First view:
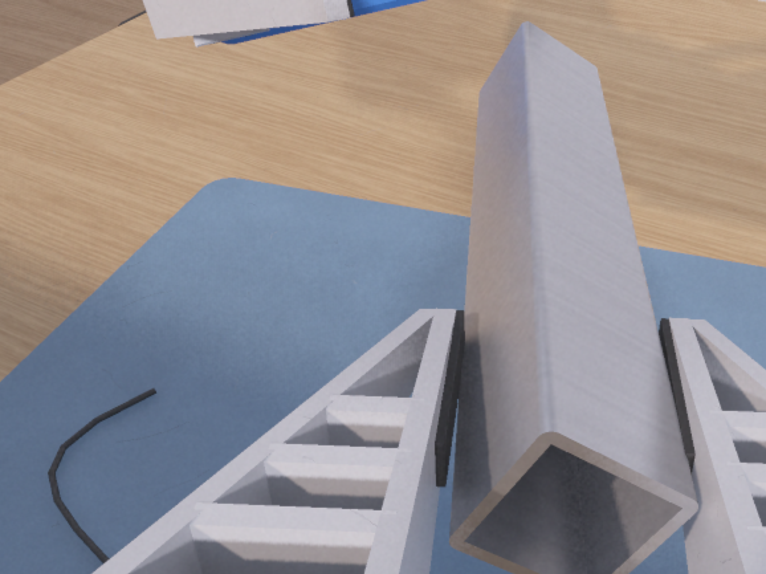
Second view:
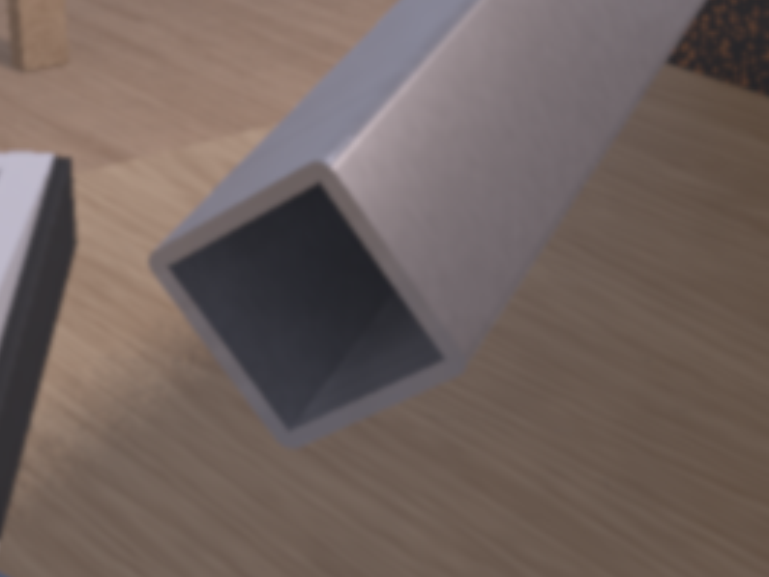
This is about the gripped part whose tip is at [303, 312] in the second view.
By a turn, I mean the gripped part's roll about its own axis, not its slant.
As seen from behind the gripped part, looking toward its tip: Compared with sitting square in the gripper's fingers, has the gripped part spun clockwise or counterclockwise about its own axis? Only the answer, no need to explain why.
clockwise

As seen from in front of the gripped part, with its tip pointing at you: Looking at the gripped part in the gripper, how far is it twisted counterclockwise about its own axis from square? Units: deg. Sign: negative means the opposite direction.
+31
